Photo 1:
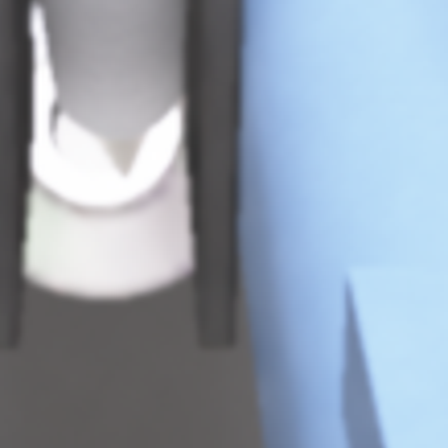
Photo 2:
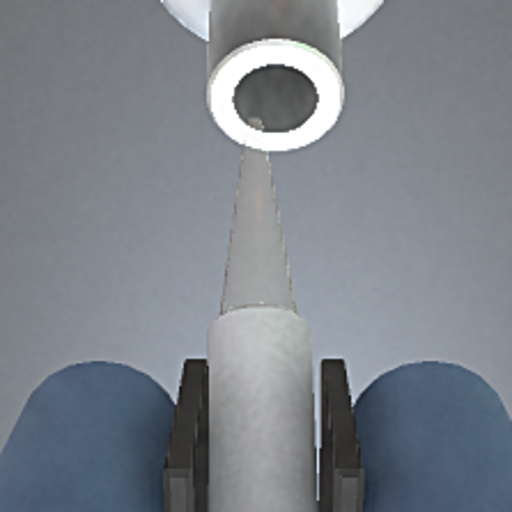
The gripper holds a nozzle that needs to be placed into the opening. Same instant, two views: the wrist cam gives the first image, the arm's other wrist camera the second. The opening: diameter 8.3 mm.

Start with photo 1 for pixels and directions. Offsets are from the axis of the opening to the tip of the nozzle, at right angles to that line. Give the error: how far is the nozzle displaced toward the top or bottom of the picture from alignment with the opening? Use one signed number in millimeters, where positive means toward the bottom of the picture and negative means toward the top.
+4.1 mm
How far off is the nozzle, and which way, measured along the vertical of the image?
4.1 mm toward the bottom
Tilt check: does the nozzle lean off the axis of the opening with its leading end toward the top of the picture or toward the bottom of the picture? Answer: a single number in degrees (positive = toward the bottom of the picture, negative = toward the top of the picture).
15
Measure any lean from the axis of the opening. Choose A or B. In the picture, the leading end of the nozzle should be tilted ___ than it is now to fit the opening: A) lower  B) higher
B
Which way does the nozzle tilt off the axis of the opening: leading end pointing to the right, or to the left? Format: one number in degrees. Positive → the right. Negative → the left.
1
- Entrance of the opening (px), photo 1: [98, 121]
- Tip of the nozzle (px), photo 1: [124, 171]
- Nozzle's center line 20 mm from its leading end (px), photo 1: [118, 82]
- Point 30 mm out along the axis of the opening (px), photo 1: [90, 94]
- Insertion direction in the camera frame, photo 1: [0.01, 0.20, 0.98]
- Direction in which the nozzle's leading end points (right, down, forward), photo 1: [0.02, 0.44, 0.90]
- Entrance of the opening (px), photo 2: [275, 99]
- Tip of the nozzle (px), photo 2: [253, 121]
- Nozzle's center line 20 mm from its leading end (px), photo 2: [258, 318]
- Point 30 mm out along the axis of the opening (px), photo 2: [279, 328]
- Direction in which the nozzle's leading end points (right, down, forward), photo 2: [-0.02, -0.90, 0.44]
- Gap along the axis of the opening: 8.6 mm
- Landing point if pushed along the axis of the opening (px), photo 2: [253, 63]
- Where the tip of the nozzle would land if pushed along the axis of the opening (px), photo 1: [124, 175]
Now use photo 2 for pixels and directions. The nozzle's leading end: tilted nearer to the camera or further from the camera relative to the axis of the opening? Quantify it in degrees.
15° nearer
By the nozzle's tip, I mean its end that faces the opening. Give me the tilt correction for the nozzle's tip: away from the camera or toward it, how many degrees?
Away from the camera, 15°
